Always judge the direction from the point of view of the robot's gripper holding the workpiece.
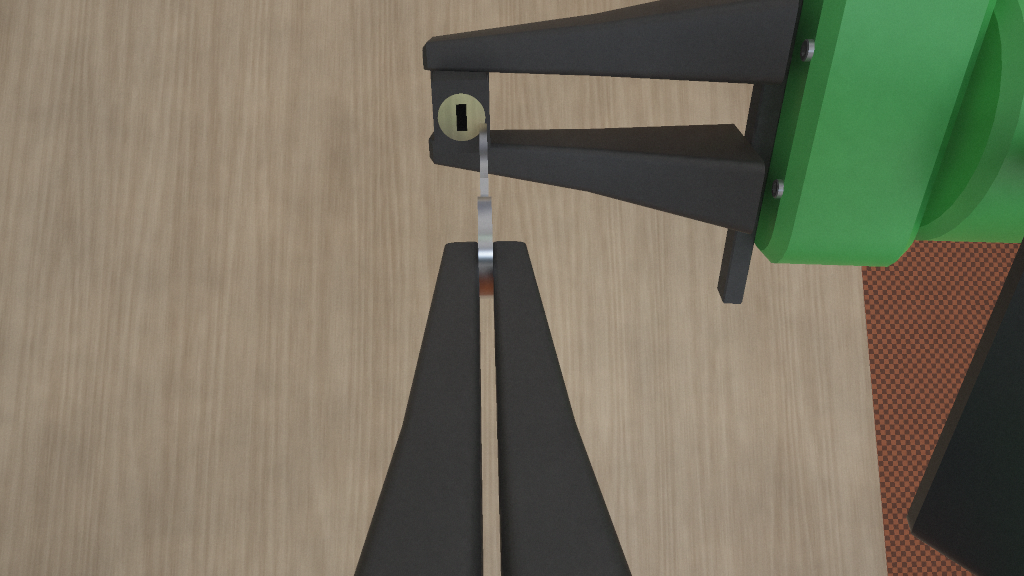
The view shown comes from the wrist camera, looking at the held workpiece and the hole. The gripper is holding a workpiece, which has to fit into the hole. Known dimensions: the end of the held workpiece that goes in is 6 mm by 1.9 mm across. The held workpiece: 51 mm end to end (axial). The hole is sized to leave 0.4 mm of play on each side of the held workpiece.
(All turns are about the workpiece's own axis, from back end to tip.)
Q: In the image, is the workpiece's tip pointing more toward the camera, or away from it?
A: Away
